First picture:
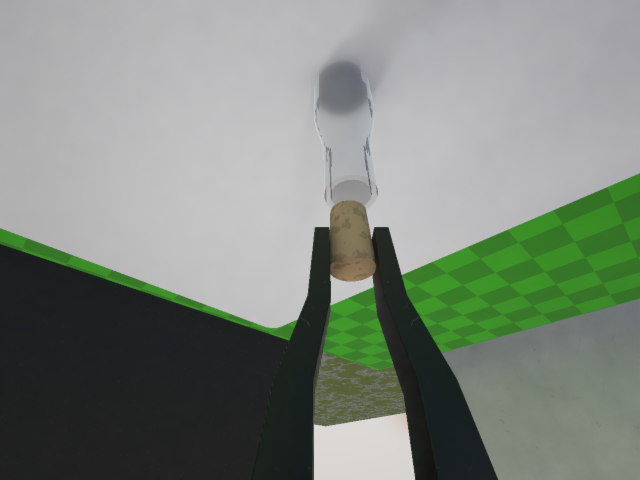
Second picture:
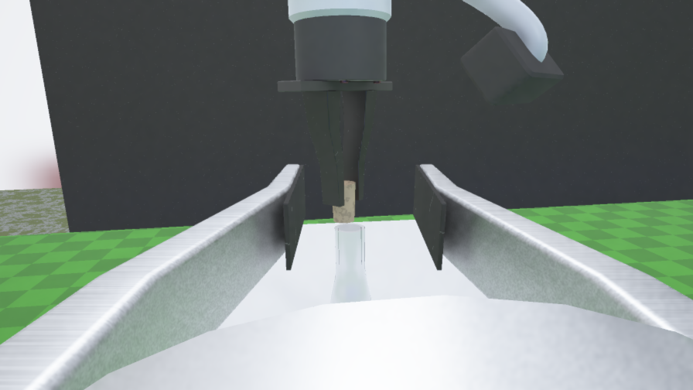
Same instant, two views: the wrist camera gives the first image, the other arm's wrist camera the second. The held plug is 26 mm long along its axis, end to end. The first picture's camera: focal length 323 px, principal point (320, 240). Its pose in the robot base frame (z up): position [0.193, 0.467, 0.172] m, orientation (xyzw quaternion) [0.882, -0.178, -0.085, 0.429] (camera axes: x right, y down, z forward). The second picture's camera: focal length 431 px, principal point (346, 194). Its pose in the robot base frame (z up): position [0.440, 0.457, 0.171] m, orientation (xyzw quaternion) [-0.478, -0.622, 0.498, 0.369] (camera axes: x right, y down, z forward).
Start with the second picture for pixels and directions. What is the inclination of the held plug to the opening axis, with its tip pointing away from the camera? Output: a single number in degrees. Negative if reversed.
0
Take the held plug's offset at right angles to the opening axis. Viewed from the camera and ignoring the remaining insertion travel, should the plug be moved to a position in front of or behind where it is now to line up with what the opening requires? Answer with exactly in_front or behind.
in_front
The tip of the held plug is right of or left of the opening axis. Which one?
Left
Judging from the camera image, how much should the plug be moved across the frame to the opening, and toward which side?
4 mm toward the right
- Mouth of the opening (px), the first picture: (351, 195)
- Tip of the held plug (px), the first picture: (348, 213)
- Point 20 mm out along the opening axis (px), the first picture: (354, 235)
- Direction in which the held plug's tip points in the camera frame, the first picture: [0.00, -0.79, 0.62]
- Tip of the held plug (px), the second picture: (343, 220)
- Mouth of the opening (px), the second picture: (349, 227)
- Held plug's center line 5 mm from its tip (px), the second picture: (343, 213)
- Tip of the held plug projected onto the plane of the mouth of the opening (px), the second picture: (344, 225)
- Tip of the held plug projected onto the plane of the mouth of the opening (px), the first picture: (347, 205)
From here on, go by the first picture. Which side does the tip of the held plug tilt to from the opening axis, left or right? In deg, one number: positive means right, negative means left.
0
